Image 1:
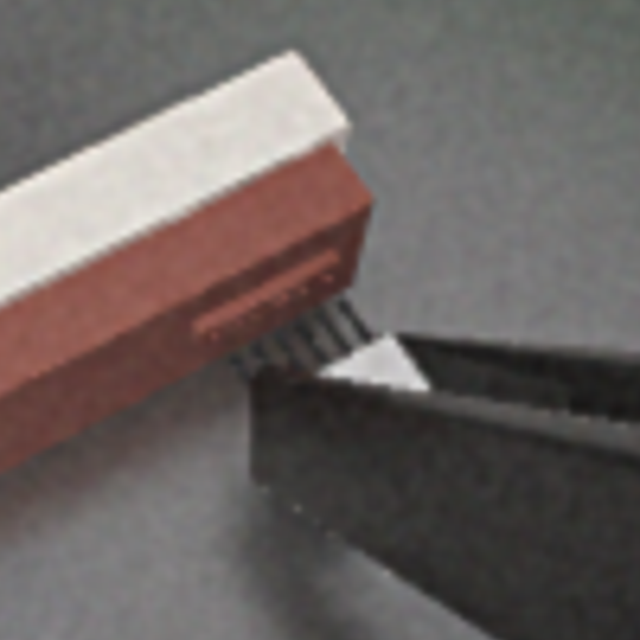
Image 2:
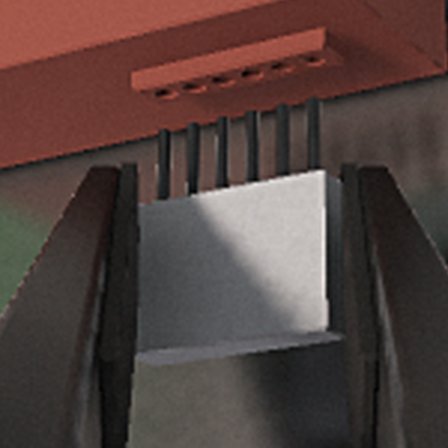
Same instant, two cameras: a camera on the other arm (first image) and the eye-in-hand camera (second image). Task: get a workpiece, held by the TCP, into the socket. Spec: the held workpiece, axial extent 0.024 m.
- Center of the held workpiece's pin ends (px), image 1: (287, 328)
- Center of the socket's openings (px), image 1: (270, 305)
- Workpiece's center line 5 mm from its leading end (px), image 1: (307, 357)
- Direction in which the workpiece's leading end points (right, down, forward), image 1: [-0.49, -0.76, 0.42]
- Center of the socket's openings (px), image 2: (237, 77)
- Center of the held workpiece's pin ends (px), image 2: (237, 115)
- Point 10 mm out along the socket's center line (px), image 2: (237, 169)
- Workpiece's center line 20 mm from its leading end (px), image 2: (236, 306)
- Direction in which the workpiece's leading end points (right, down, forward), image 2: [0.00, -0.92, 0.40]
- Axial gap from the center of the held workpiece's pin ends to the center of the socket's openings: 4.3 mm
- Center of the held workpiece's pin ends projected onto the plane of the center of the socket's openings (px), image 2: (237, 77)
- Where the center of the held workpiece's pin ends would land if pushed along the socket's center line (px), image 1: (270, 304)
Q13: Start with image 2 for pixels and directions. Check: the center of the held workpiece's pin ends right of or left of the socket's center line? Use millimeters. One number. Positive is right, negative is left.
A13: 0.0
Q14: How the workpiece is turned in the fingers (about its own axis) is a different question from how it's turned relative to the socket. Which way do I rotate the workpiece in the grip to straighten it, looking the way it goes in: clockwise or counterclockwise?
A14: clockwise
